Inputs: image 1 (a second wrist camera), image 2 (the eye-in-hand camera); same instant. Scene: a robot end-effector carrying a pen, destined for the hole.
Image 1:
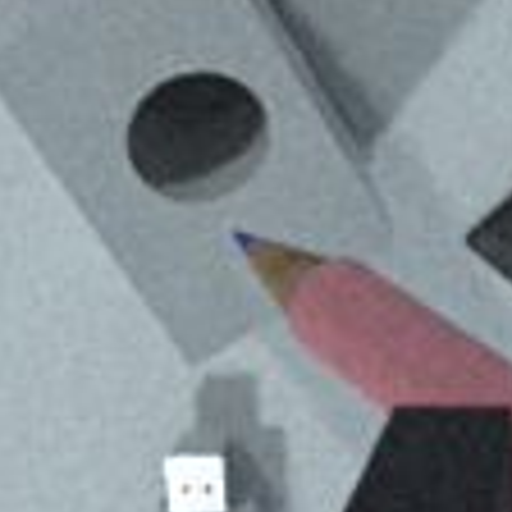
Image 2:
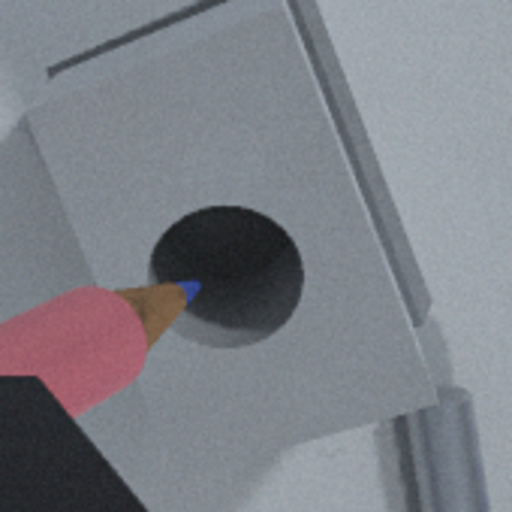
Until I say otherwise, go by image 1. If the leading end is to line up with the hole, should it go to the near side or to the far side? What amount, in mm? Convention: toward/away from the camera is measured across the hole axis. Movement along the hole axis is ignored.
Near side, 4.8 mm
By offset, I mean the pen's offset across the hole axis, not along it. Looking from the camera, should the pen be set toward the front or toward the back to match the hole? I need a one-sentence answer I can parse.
It should be set toward the front.
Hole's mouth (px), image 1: (199, 137)
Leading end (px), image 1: (236, 234)
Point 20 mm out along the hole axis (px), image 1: (206, 198)
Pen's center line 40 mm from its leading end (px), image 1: (424, 371)
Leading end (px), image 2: (195, 285)
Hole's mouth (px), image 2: (224, 278)
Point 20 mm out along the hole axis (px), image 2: (221, 330)
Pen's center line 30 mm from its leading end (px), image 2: (54, 361)
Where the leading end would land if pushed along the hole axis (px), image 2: (201, 236)
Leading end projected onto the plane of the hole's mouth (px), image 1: (226, 169)
